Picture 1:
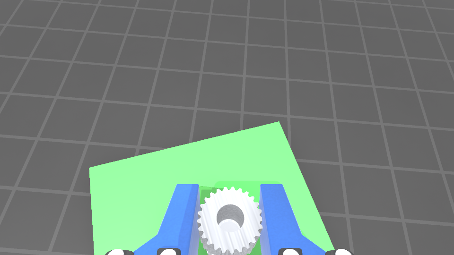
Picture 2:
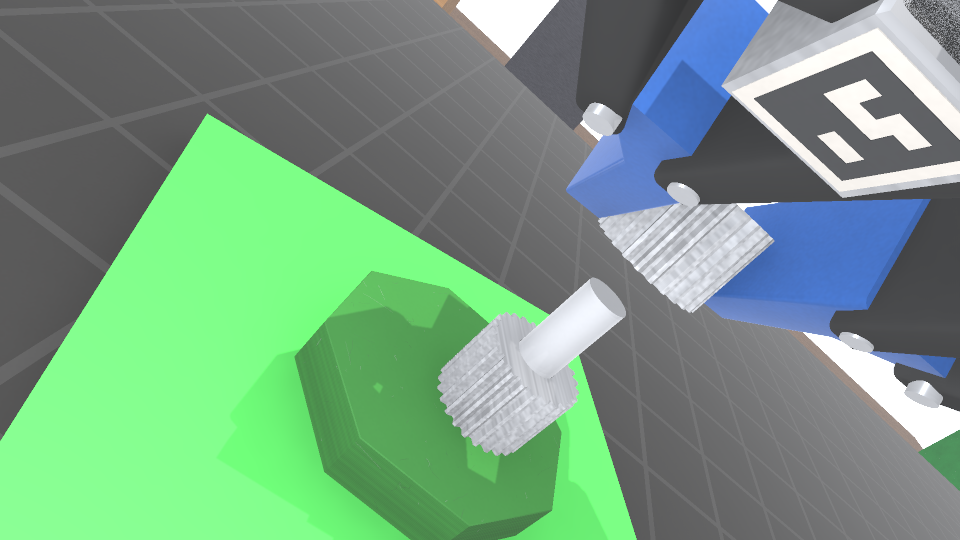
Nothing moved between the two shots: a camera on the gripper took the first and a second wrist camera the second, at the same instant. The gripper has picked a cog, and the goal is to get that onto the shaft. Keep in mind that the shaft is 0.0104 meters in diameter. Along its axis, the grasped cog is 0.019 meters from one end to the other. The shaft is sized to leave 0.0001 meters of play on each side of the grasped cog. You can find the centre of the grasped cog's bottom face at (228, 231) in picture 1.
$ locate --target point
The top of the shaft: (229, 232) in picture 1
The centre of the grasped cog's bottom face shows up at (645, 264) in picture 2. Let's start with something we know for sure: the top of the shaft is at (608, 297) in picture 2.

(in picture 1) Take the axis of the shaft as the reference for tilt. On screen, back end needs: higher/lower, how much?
Lower, 5.9°
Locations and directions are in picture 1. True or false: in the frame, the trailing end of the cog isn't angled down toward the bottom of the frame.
True
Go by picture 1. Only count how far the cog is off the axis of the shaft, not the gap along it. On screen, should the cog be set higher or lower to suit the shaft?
higher
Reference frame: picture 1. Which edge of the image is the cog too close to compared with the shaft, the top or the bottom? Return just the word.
bottom
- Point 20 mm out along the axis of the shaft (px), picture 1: (230, 225)
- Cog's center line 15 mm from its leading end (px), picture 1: (229, 221)
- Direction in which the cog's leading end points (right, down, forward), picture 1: [-0.04, 0.57, 0.82]
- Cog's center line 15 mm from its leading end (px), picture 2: (704, 208)
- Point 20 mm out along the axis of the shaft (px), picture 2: (684, 231)
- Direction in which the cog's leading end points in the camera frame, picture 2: [-0.65, 0.69, 0.33]
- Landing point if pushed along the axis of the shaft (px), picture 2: (606, 297)
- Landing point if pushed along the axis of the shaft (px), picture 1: (227, 234)
